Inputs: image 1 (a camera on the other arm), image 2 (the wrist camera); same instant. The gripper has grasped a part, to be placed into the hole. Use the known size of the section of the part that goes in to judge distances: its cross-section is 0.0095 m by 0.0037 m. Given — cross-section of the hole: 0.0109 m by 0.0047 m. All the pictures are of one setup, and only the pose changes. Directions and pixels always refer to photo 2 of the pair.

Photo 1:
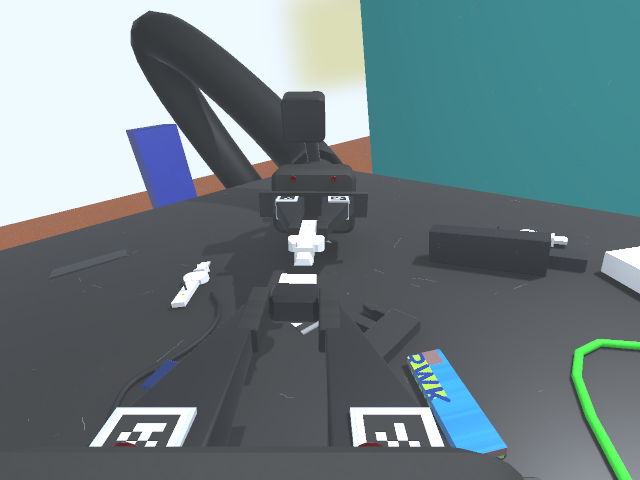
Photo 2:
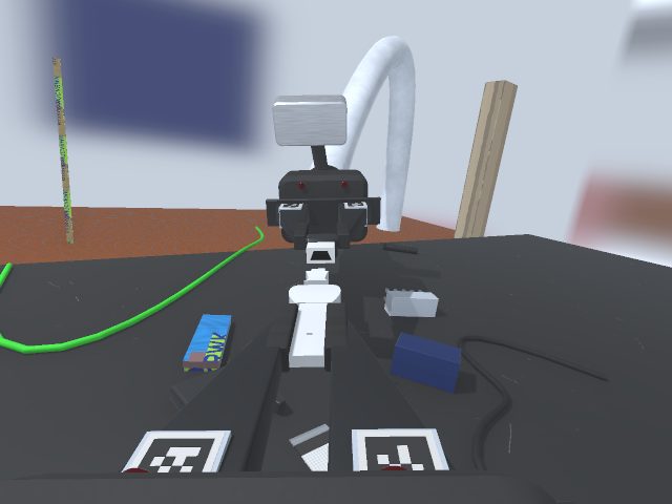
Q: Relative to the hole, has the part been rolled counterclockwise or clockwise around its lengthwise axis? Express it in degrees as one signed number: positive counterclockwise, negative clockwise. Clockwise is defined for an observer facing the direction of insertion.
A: 0
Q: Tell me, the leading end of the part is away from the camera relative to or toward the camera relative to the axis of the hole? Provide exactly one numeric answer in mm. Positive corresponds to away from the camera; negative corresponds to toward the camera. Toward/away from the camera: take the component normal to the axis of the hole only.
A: 0.0
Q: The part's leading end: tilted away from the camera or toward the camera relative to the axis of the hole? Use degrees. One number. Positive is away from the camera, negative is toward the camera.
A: 0
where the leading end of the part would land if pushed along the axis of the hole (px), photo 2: [320, 255]

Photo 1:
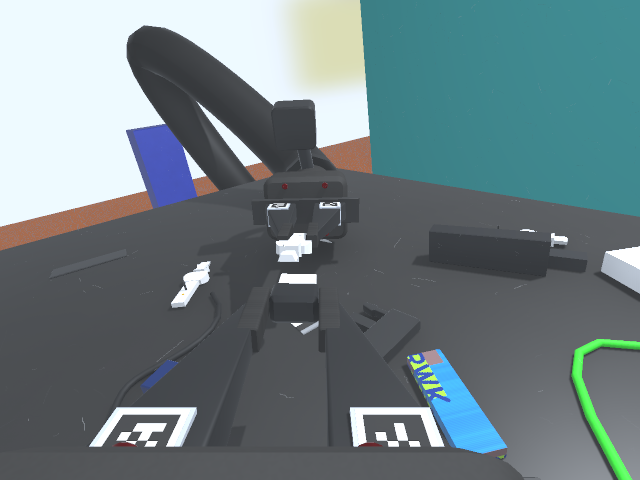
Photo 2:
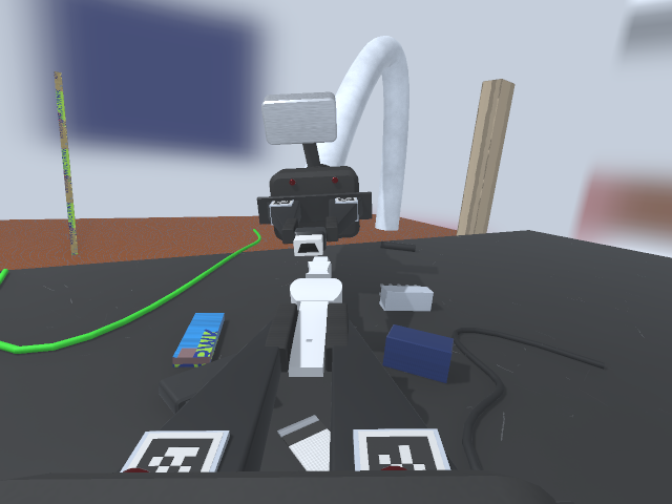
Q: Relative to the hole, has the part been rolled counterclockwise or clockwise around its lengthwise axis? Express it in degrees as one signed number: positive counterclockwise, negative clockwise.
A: -2
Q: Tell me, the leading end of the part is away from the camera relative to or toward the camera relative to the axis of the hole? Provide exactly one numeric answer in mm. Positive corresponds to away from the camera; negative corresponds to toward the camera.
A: -3.7
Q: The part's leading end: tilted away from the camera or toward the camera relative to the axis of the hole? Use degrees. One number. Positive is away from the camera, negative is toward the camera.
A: -10
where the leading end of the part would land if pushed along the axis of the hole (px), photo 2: [323, 244]

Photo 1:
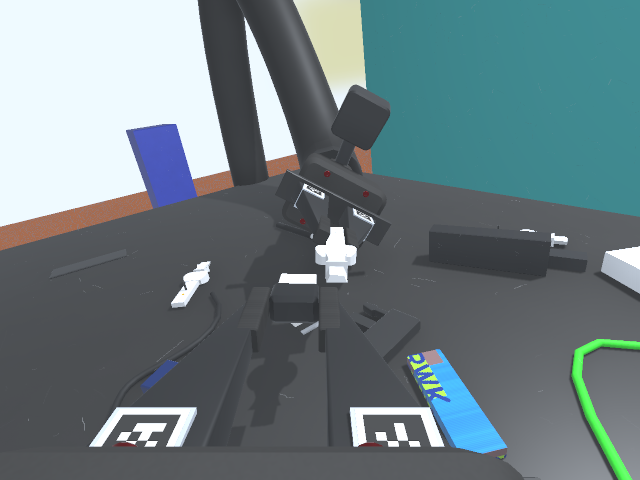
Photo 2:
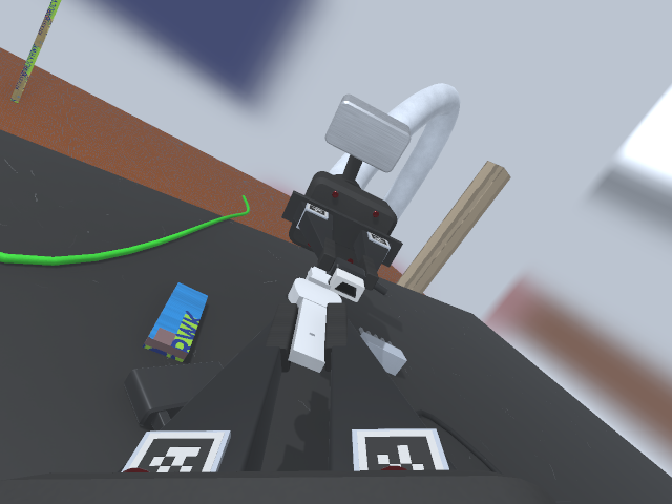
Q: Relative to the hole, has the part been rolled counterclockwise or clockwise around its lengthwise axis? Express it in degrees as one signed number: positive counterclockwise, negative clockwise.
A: 1
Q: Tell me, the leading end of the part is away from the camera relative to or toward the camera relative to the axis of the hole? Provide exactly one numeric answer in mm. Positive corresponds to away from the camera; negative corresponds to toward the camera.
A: -9.0
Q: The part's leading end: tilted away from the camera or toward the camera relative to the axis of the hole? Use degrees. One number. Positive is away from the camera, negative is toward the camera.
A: 0
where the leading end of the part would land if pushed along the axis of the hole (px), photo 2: [318, 271]

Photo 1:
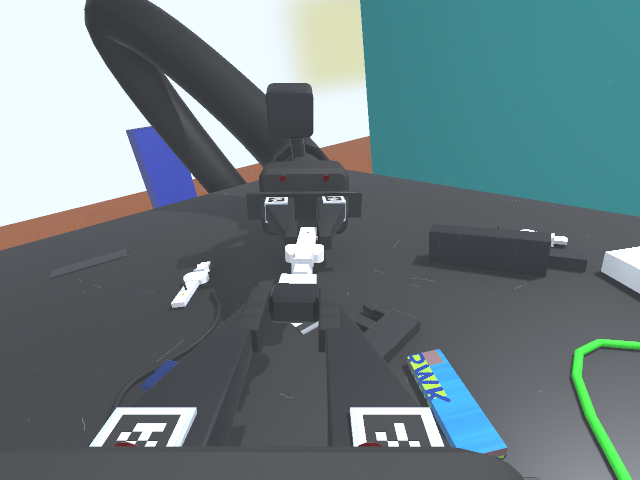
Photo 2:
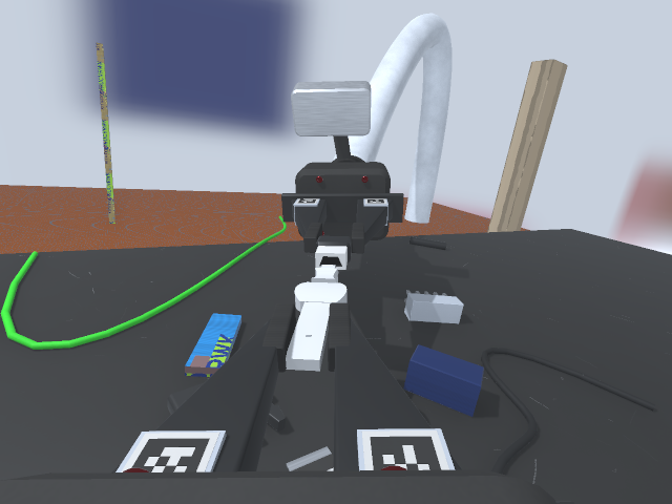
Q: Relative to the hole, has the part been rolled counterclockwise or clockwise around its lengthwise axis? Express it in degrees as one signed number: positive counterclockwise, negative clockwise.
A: 0
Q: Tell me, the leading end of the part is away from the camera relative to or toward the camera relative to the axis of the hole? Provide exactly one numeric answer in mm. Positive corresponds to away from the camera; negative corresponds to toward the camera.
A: 0.0
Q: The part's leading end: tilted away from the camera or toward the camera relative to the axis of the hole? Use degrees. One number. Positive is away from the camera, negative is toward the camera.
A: 0
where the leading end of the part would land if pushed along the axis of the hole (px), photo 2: [330, 261]

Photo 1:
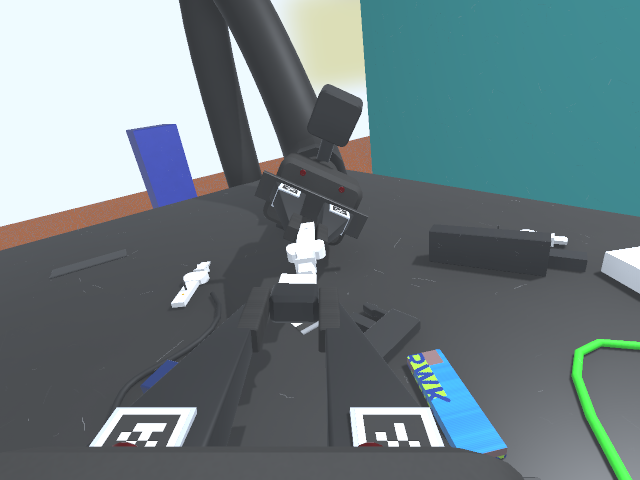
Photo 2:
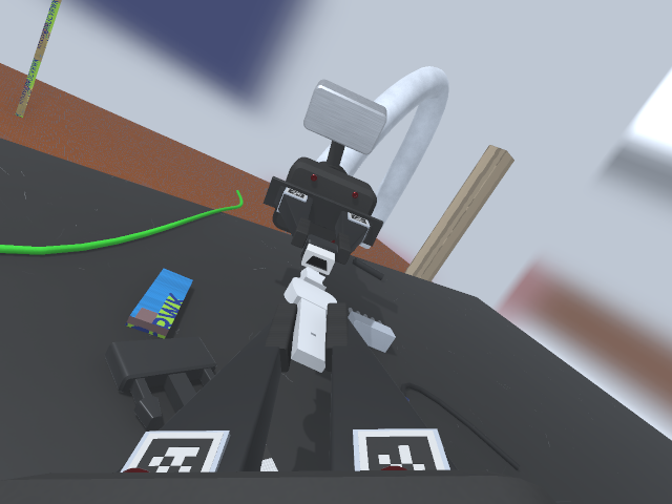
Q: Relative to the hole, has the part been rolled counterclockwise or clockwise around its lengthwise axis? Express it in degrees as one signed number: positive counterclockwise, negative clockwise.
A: -8
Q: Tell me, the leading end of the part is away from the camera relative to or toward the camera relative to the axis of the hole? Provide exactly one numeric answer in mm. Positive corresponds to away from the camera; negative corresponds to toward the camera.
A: 0.9
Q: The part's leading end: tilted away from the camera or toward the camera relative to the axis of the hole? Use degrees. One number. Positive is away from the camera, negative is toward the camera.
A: 2
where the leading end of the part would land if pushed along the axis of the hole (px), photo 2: [313, 263]

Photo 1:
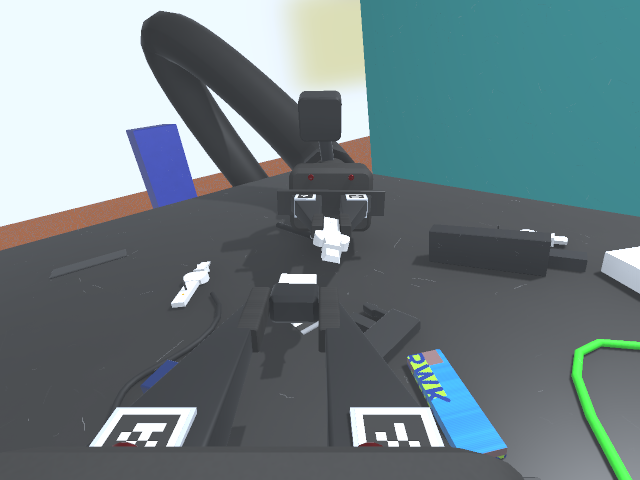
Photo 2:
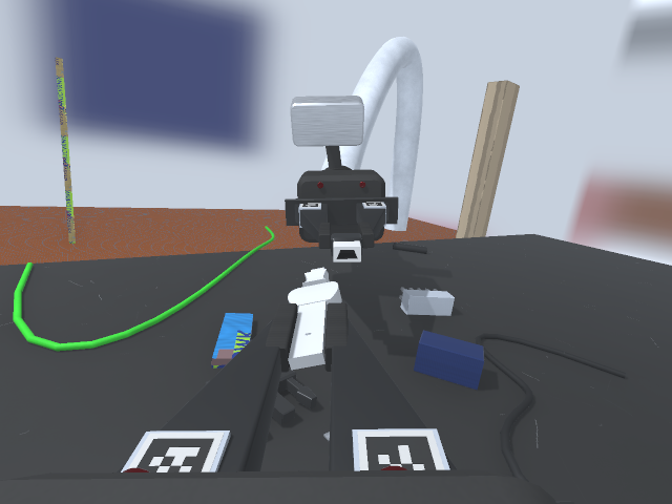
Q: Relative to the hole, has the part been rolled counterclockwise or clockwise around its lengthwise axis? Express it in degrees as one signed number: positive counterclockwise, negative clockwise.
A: 11
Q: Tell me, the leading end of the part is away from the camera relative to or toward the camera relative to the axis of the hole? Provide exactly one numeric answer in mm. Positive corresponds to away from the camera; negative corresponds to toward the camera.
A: -0.1
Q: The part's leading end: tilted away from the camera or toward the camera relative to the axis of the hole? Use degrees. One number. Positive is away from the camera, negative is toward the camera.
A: 0
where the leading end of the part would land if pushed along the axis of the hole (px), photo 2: [320, 253]
